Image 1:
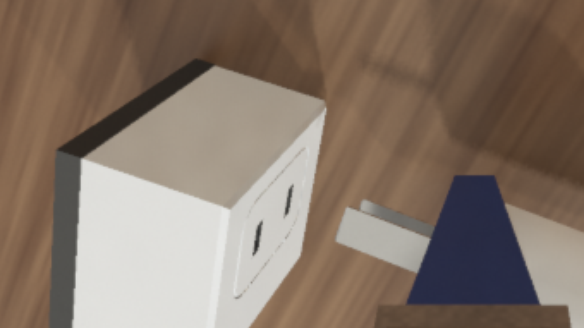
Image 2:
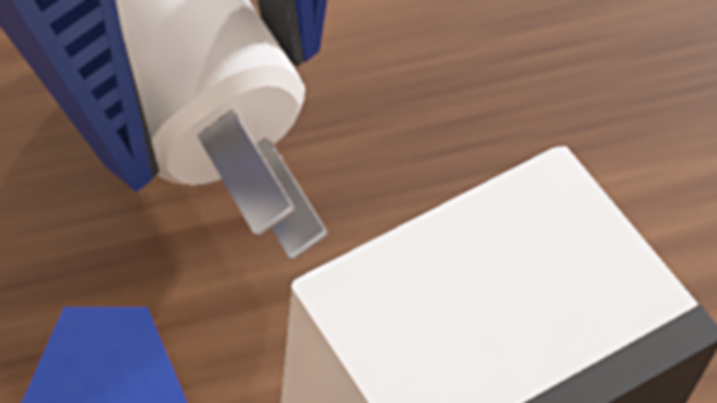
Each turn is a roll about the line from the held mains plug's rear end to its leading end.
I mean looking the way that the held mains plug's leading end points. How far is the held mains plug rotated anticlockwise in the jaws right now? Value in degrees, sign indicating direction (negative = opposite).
-27
